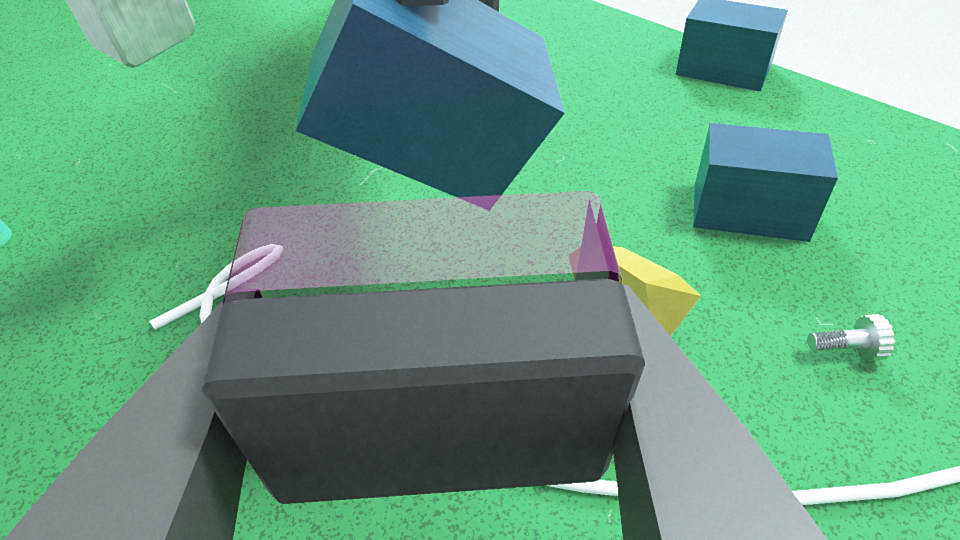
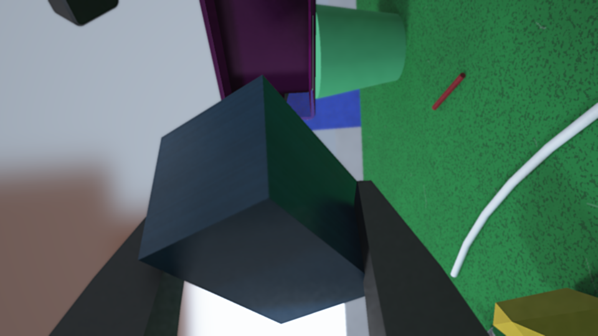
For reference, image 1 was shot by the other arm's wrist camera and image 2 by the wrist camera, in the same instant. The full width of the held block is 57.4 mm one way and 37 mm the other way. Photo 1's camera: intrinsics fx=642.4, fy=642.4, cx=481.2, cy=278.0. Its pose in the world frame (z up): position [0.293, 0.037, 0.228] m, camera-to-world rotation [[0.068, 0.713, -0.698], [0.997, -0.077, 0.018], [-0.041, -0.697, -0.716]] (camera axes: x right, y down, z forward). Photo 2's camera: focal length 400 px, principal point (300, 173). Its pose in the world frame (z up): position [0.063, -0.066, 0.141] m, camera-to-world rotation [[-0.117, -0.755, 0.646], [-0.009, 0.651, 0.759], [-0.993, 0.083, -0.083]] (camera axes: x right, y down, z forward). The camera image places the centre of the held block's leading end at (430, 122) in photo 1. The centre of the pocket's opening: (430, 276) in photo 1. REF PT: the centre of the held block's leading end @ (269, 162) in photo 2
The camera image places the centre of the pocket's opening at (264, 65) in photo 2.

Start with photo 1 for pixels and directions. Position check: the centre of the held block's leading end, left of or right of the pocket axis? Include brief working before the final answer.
Leading end at (430, 122), pocket at (430, 276)
Gap along the axis ≈ 53.1 mm
Pushed straight in, it lands at (436, 284)
Its miss has a component of 5.6 px right
Scale that way ≈ 5.06 px/mm
Offset = 5.6 / 5.06 = 1.1 mm
Answer: Right

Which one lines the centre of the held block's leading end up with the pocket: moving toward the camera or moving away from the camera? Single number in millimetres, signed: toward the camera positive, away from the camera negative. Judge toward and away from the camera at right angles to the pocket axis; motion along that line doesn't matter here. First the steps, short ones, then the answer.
Photo 1: leading end at (430, 122), pocket at (430, 276)
Photo 2: leading end at (269, 162), pocket at (264, 65)
Let g be the gap along the axis, d the offset away from photo 1's camera, and s the offset to the right in photo 1
s ≈ 1.1 mm
In photo 1 it looks 39.0 mm out along the axis: 0.76 g - 0.65 d = 39.0
In photo 2 it looks 2.5 mm across the axis (right is positive): 0.99 d + 0.16 s = 2.5
Solving: g = 53.3 mm, d = 2.3 mm
Answer: +2.3

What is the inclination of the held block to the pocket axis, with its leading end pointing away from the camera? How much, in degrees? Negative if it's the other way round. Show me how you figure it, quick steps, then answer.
Leading end at (430, 122)
30 mm back along its center line: (429, 62)
If it were straight, that would be at (428, 57)
The difference has a component of 4.9 px away from the camera
At about 3.19 px/mm, that's 4.9 / 3.19 = 1.5 mm
Its rear end leans asin(1.5 / 30) = 3° that way, so its leading end points toward the camera
Answer: -3

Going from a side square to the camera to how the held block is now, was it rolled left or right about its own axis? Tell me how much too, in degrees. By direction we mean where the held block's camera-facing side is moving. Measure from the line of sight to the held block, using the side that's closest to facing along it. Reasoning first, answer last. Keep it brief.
Across its leading end, its midline runs from (321, 72) to (524, 165)
Square to the camera, that would run from (315, 123) to (543, 120)
So it's rolled about 29° right
Answer: Right, 29°

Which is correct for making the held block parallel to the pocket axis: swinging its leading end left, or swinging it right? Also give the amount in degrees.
0°

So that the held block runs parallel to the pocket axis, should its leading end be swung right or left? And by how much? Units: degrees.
0°

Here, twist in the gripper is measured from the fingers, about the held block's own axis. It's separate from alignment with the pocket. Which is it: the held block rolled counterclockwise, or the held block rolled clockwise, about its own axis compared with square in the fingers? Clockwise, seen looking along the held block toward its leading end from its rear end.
Counterclockwise

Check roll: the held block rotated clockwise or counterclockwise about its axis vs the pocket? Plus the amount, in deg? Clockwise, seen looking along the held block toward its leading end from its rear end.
Counterclockwise, 31°
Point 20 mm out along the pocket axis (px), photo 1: (428, 206)
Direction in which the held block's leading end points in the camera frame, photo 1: [0.07, 0.73, -0.68]
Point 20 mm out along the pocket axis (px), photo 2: (263, 95)
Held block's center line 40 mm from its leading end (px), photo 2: (276, 275)
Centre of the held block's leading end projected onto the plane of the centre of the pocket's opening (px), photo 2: (270, 66)
